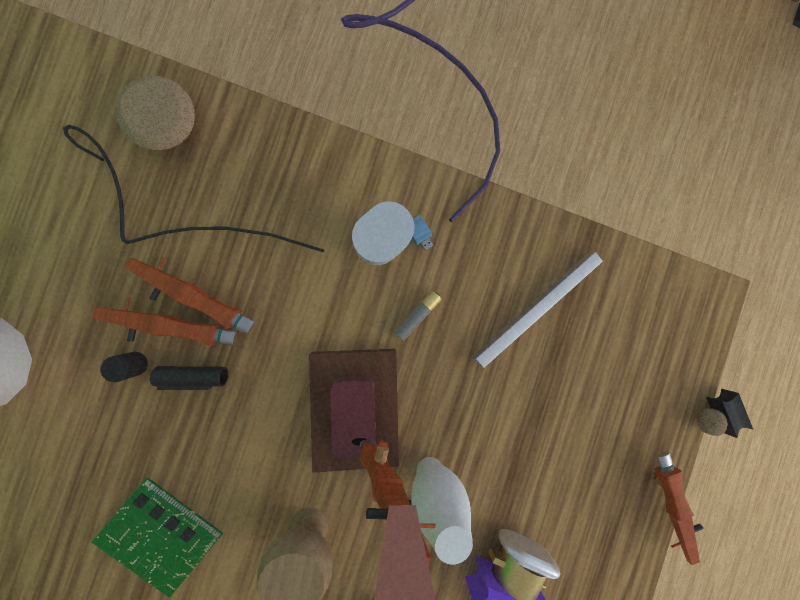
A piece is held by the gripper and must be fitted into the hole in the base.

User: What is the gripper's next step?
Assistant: Tilt the piece's rear end 12.9 deg to the left, pivoting on its tip. Roll it 15.5 deg anticlockwise, as seen from its rear end. Move the piece 5.5 mm to the left and 3.7 mm away from the viewer. Then guide it straight in.
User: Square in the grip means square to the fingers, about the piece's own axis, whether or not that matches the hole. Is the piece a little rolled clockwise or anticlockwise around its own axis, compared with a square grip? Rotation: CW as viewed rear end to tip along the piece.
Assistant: Clockwise
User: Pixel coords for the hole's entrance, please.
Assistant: x=359, y=441
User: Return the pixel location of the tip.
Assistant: x=367, y=443
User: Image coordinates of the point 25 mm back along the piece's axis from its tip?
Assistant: x=376, y=463
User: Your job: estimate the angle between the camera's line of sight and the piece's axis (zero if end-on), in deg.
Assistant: 28.1
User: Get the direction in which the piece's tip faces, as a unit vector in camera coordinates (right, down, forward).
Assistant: [-0.30, 0.01, 0.95]
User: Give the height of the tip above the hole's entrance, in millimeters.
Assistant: 9.4
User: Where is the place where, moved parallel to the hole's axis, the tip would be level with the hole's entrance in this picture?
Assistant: x=368, y=436
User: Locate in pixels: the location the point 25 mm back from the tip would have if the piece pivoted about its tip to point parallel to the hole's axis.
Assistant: x=366, y=464
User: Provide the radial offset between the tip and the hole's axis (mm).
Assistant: 6.6
